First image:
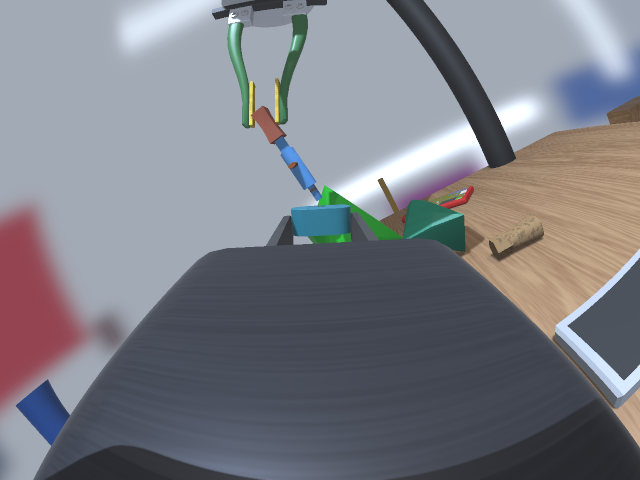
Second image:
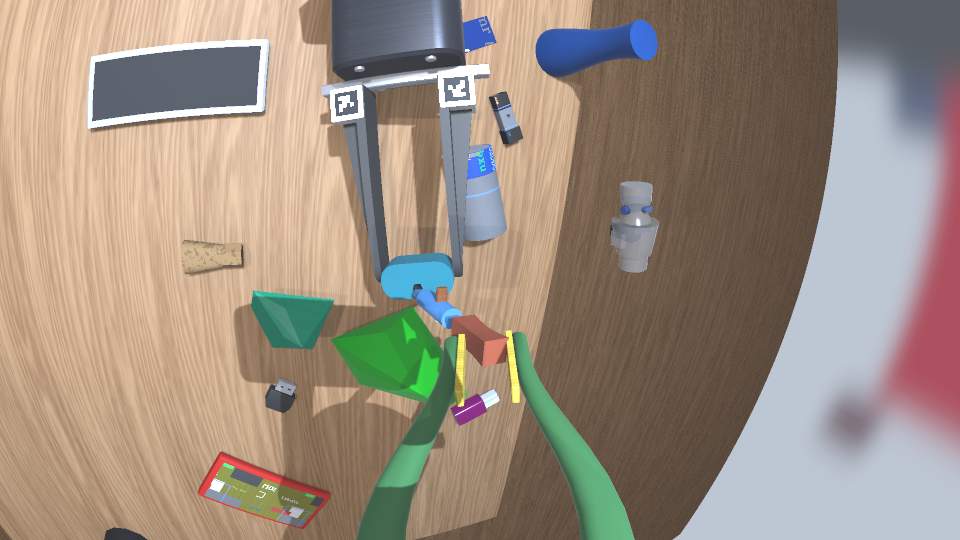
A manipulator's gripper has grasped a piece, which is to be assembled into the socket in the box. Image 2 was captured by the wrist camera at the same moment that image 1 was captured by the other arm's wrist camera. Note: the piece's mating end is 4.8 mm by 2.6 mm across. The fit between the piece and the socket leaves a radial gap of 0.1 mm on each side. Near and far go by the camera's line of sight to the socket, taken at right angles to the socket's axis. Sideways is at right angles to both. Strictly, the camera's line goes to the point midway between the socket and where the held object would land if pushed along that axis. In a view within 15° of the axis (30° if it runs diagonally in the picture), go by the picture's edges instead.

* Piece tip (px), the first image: (319, 199)
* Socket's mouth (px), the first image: (320, 206)
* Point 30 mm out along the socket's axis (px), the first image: (318, 158)
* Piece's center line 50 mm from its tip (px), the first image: (275, 135)
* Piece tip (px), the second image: (417, 291)
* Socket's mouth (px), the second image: (417, 287)
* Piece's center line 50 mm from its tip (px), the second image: (467, 330)
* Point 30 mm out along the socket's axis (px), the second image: (407, 311)
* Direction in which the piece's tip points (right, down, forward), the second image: [-0.51, -0.25, 0.82]
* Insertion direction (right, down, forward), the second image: [0.00, -0.31, 0.95]
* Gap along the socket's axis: 4 mm
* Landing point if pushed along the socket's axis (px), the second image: (418, 288)
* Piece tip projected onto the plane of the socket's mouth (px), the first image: (319, 206)
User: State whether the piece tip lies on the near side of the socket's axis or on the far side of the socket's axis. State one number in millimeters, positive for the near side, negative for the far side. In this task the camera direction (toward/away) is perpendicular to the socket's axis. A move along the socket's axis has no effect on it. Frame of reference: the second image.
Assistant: -1
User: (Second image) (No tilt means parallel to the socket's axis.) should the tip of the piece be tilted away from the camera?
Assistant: no
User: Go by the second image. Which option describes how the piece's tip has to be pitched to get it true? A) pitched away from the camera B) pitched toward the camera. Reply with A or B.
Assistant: B
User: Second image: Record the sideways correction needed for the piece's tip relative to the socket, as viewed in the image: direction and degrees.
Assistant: Right, 27°
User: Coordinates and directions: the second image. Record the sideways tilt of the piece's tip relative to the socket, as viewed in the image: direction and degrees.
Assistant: Left, 27°
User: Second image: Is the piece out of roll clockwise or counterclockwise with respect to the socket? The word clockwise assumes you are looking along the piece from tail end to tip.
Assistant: Clockwise
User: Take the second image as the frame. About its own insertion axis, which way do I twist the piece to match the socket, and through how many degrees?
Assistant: Counterclockwise, through 11 degrees.
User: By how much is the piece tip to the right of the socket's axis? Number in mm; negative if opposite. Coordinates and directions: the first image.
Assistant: 0
